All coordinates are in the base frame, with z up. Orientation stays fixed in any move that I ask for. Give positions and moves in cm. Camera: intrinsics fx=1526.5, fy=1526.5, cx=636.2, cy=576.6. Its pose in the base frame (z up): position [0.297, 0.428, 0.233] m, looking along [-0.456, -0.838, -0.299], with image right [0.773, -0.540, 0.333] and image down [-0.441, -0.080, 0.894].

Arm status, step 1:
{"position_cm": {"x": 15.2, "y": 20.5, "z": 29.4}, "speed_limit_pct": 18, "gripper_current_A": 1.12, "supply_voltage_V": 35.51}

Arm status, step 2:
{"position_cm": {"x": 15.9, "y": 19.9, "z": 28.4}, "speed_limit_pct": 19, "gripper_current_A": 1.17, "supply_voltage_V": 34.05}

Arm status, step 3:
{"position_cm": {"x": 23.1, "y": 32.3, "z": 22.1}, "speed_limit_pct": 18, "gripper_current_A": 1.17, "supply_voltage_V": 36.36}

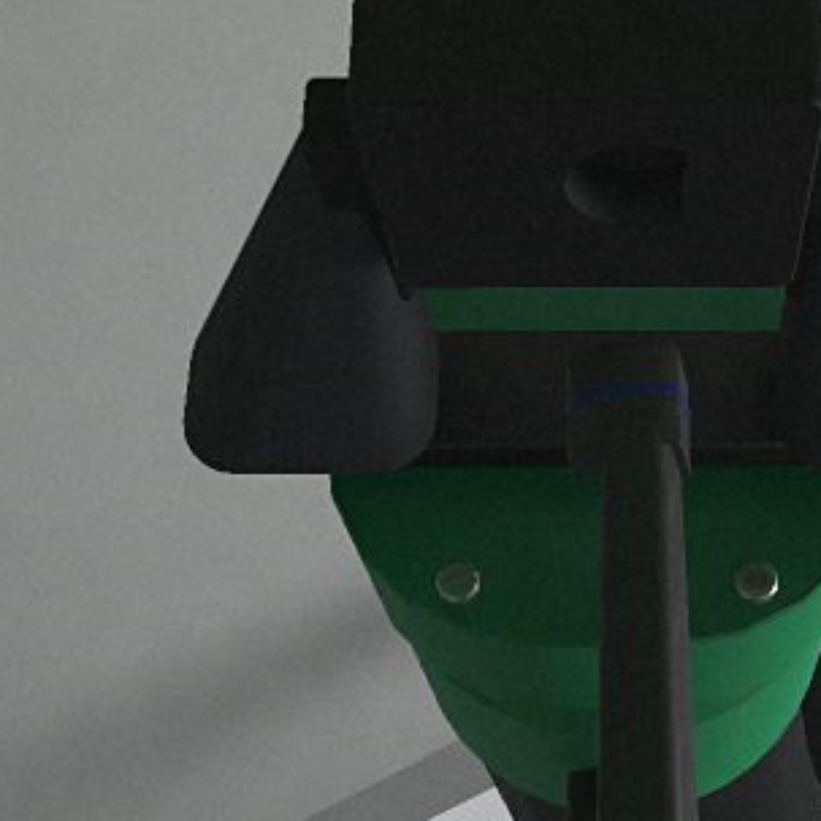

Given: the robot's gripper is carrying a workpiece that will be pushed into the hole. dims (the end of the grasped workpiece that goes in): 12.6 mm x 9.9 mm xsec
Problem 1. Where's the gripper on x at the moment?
23.1
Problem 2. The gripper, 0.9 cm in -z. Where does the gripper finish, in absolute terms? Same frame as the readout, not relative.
{"x": 23.1, "y": 32.3, "z": 21.2}
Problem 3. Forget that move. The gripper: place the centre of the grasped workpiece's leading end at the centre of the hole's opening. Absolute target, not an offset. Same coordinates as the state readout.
{"x": 23.8, "y": 32.6, "z": 20.9}
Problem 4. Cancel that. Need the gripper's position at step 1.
{"x": 15.2, "y": 20.5, "z": 29.4}
